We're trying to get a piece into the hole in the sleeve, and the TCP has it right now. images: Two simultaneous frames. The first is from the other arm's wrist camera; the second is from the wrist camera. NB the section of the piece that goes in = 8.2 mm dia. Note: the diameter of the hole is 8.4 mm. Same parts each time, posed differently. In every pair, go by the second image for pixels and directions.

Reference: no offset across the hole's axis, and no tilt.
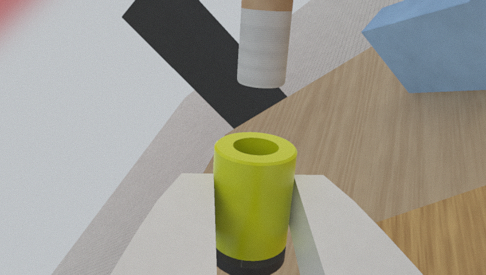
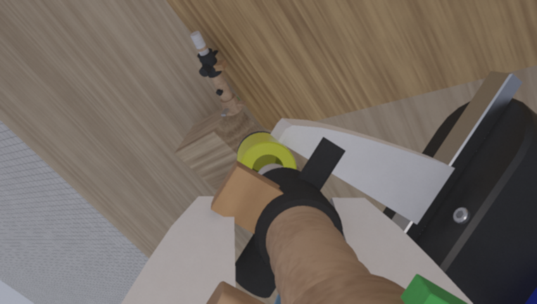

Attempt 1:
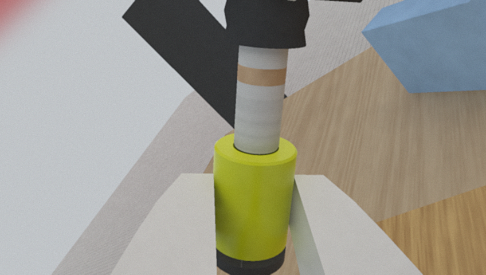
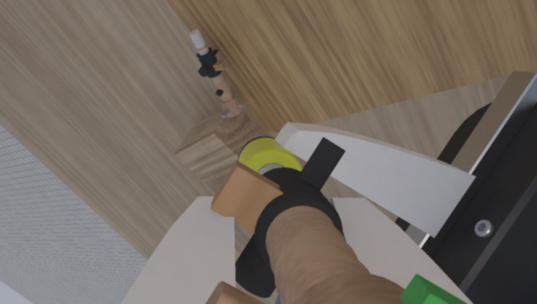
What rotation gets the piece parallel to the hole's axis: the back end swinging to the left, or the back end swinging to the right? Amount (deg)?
0°

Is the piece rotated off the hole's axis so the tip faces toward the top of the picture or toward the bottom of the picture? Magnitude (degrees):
0°

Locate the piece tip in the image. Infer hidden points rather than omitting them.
(273, 180)

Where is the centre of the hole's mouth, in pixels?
(272, 180)

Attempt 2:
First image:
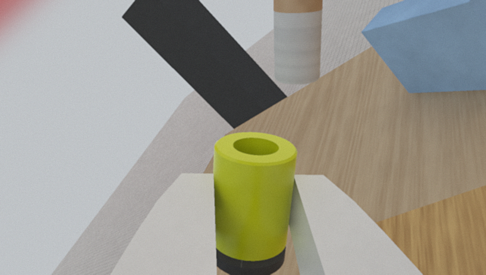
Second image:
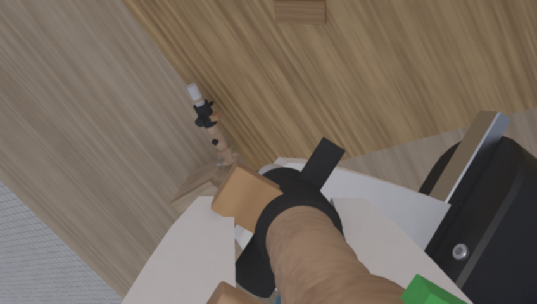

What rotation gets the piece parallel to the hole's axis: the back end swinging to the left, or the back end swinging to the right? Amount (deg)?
right, 1°

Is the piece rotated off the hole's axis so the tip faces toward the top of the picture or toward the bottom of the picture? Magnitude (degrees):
up, 7°

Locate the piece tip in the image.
(272, 180)

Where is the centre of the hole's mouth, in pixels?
(266, 207)

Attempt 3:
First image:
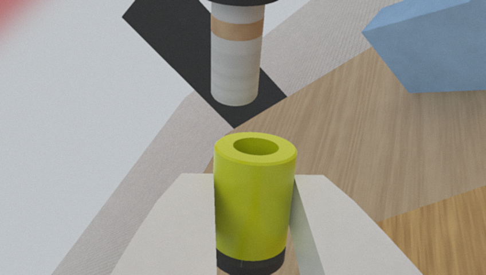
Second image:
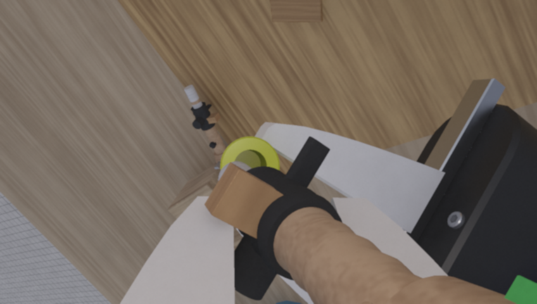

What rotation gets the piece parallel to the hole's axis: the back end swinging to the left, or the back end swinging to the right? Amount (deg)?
left, 14°

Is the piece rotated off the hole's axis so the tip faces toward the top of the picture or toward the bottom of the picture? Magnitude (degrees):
up, 11°

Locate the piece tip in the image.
(235, 178)

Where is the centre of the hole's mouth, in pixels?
(250, 166)
